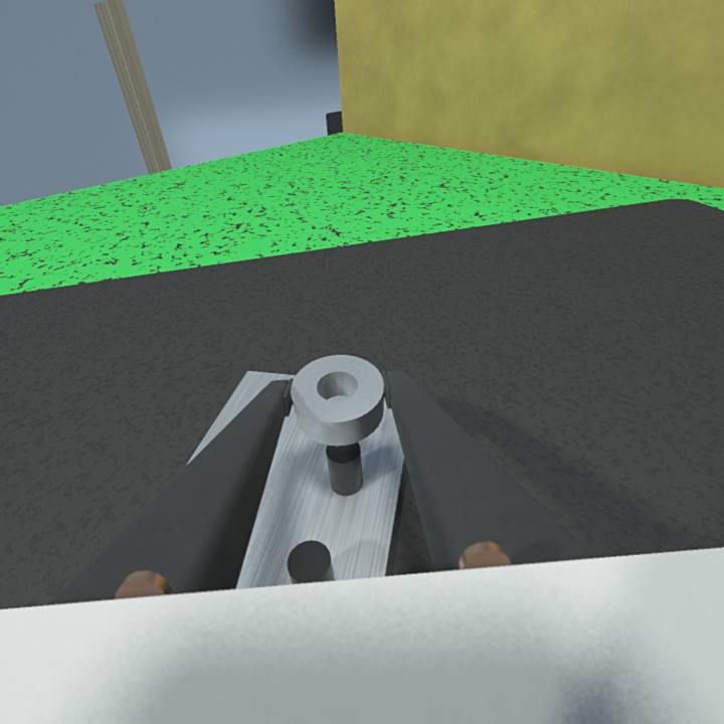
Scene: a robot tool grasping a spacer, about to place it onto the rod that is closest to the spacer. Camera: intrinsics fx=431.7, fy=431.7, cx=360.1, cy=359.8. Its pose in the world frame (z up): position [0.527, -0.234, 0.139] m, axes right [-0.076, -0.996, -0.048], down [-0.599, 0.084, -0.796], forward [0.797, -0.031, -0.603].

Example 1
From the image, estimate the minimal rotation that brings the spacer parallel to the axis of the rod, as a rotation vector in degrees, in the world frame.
[0, 5, 0]
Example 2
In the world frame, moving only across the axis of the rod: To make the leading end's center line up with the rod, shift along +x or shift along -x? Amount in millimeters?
-x, 2.9 mm
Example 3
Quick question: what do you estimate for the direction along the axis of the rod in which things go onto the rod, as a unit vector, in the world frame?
[0.00, 0.00, -1.00]
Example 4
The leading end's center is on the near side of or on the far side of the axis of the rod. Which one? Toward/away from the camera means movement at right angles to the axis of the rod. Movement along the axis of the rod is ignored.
Far side
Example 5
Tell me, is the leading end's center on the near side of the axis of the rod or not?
No
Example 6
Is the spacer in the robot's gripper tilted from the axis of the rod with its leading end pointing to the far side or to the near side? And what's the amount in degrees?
Far side, 5 degrees
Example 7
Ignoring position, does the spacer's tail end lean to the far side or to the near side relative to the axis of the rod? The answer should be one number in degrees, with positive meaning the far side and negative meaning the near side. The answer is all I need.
-5
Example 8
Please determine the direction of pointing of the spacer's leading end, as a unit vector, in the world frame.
[0.09, 0.00, -1.00]
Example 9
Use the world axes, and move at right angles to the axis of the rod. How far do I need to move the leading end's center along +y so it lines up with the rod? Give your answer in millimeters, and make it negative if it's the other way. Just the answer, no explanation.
0.2
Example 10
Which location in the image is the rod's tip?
(343, 449)
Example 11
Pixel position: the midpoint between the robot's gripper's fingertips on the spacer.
(338, 384)
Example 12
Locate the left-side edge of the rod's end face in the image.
(325, 451)
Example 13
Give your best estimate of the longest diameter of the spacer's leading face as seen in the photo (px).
88 px
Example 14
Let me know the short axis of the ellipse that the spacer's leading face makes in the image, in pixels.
67 px
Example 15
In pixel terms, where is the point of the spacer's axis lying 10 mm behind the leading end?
(337, 389)
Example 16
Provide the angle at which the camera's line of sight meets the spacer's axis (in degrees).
41 degrees
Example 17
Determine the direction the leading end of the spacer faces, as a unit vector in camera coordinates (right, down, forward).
[0.04, 0.74, 0.68]
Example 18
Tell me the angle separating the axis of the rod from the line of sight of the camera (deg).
41 degrees
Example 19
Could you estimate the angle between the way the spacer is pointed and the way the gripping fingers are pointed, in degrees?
63 degrees
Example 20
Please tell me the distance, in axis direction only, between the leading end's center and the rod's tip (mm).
16.4 mm
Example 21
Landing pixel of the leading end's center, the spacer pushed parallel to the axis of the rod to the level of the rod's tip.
(343, 443)
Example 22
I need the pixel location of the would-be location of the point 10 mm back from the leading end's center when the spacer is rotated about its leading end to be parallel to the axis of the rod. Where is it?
(337, 387)
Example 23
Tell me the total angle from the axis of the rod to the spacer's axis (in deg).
5 degrees
